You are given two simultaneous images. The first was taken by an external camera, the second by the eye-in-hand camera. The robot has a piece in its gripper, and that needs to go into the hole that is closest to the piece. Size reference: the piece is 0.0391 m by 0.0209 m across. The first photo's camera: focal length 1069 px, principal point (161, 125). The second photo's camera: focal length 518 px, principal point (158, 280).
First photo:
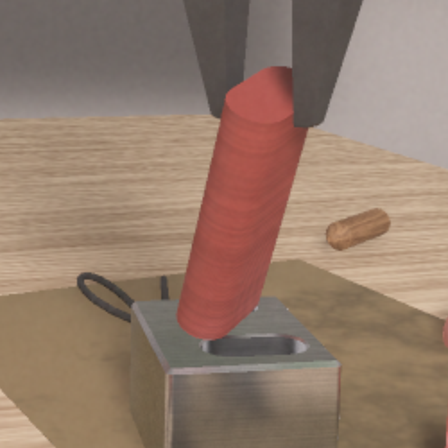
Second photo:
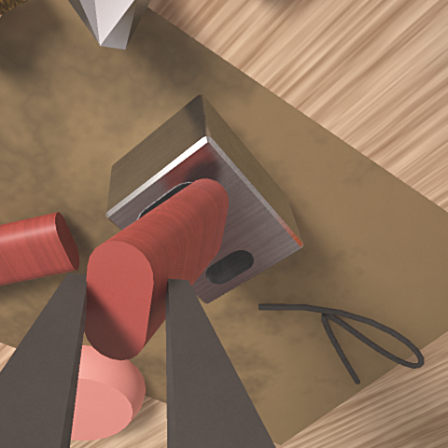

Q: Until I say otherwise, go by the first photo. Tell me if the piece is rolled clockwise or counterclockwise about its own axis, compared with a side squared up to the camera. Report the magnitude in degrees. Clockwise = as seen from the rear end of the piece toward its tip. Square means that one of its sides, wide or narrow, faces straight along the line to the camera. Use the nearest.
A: clockwise, 25°
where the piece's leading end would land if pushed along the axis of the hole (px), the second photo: (200, 203)
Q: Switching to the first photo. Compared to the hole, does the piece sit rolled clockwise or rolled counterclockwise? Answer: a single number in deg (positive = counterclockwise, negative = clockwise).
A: 44
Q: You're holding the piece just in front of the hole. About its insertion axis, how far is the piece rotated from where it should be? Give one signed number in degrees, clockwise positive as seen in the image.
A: -44°
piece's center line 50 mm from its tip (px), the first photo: (245, 202)
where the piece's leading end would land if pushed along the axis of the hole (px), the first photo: (217, 343)
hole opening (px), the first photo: (254, 344)
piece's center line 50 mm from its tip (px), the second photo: (166, 255)
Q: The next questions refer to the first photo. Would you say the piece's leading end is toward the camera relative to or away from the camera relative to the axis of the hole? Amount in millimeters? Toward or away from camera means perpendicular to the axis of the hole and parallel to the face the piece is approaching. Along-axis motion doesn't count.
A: away, 0.2 mm
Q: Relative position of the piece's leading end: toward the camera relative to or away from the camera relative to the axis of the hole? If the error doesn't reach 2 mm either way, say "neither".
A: neither
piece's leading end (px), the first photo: (218, 306)
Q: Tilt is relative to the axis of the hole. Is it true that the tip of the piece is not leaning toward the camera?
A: Yes
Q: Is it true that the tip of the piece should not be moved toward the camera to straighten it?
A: No
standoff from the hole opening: 14.2 mm
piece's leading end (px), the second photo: (202, 221)
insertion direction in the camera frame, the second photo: [-0.01, -0.67, 0.74]
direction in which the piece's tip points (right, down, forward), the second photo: [0.34, -0.35, 0.87]
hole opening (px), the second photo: (174, 214)
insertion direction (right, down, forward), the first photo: [-0.02, 0.99, 0.14]
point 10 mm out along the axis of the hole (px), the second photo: (175, 226)
